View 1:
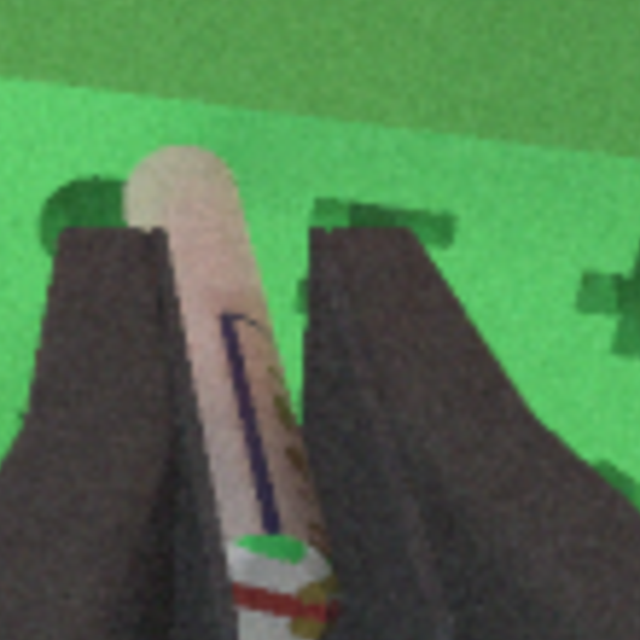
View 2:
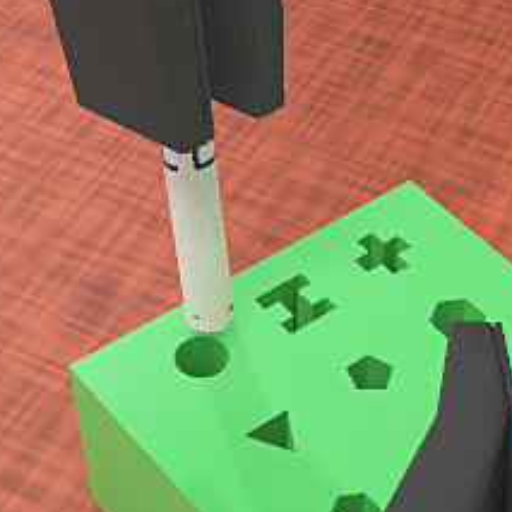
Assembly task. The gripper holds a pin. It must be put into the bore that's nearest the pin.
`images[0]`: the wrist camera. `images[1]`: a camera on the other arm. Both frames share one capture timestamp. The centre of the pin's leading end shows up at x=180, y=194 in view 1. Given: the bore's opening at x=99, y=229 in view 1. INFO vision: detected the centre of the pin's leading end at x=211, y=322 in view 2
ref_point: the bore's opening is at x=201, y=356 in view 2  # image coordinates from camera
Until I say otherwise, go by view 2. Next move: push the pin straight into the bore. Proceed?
Not yet. Tilt the pin's back end 4 deg to the right and 13 deg toward the viewer, pivoting on its tip. Move the pin 1.6 mm to the left and 5.5 mm toward the viewer. Then slide it straight in.
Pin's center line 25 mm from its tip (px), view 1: x=215, y=366
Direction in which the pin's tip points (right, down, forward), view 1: [0.00, -0.38, 0.92]
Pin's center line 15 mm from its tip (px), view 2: x=198, y=230
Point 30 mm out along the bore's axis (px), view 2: x=192, y=195
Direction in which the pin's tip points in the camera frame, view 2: [0.03, 0.80, 0.60]
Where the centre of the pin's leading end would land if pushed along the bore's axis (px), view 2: x=211, y=326
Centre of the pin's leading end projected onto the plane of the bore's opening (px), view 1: x=180, y=186
